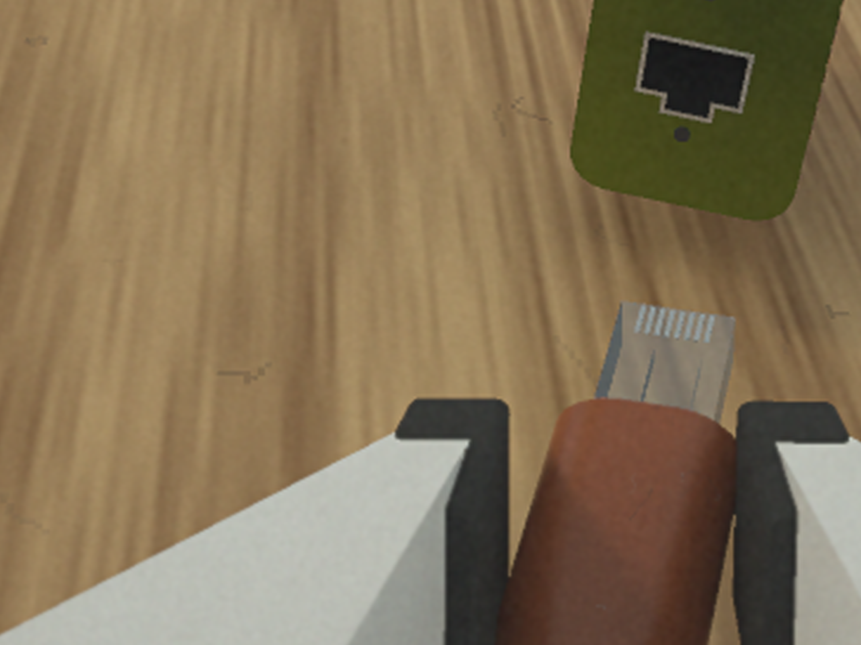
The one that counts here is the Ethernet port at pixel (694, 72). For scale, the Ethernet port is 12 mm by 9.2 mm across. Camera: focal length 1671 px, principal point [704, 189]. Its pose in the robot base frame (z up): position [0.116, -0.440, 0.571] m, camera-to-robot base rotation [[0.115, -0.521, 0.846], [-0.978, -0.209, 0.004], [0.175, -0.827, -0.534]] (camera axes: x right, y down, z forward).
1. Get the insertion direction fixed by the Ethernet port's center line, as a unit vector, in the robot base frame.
[1.00, 0.00, 0.00]

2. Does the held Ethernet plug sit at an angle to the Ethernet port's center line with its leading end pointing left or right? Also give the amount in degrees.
1 degree right

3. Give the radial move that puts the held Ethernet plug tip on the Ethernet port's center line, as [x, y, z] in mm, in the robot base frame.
[0.0, 4.6, 8.3]

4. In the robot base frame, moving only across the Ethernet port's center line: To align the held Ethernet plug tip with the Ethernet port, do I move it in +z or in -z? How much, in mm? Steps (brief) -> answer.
Move right ≈ -4.8 mm, along [0.00, -1.00, -0.03]
Move away from the camera ≈ -8.2 mm, along [0.00, 0.03, -1.00]
z: -4.8 × -0.03 + -8.2 × -1.0 = 8.3 mm
Answer: 8.3 mm +z

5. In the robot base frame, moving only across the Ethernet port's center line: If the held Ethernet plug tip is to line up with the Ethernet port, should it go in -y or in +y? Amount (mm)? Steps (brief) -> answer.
Move right ≈ -4.8 mm, along [0.00, -1.00, -0.03]
Move away from the camera ≈ -8.2 mm, along [0.00, 0.03, -1.00]
y: -4.8 × -1.0 + -8.2 × 0.03 = 4.6 mm
Answer: 4.6 mm +y

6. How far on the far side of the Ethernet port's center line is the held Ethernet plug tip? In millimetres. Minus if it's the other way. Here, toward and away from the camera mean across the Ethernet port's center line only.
8.2

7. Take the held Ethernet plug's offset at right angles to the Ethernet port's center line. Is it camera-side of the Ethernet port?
No.

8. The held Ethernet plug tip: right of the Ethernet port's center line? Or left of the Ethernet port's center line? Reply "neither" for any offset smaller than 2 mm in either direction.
right

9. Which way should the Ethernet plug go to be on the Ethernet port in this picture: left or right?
left

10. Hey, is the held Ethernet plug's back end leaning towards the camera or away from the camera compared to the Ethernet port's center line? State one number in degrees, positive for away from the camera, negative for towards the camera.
12

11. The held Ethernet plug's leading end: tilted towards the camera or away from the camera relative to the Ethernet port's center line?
towards

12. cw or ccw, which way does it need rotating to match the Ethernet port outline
cw

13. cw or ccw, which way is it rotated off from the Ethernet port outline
ccw

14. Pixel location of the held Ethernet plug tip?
[678, 329]

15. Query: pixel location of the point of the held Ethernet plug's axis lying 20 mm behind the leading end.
[638, 488]

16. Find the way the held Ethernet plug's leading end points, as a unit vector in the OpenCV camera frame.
[0.17, -0.68, 0.71]

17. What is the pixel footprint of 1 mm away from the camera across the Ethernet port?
7.4

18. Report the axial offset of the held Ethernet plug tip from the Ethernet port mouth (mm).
38.6

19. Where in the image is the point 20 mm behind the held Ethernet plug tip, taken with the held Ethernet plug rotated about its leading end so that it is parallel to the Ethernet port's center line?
[650, 458]

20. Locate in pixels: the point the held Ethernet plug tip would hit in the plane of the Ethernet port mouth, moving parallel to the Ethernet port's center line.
[719, 140]
